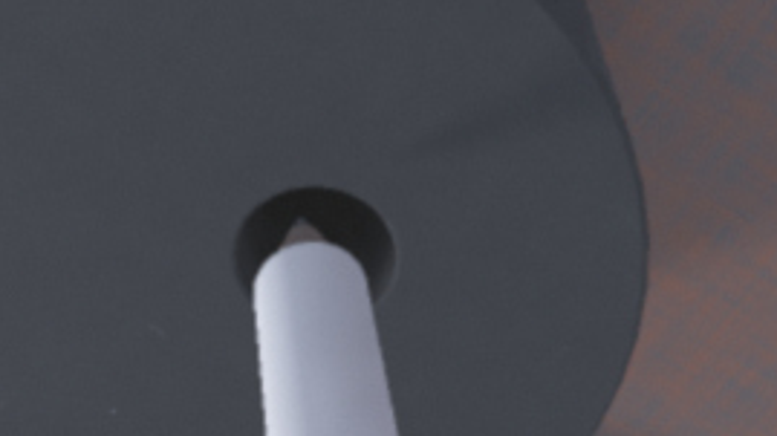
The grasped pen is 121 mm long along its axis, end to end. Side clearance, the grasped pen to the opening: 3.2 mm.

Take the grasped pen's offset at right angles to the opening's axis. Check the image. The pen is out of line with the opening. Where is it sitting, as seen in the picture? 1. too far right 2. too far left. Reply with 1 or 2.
2

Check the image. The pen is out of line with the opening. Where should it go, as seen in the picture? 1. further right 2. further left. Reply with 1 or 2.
1

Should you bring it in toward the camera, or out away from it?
Out away from it

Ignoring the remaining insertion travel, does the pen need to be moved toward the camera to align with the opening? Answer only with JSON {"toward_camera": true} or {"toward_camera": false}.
{"toward_camera": false}

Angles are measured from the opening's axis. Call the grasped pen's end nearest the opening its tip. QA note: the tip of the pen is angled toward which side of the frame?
Left
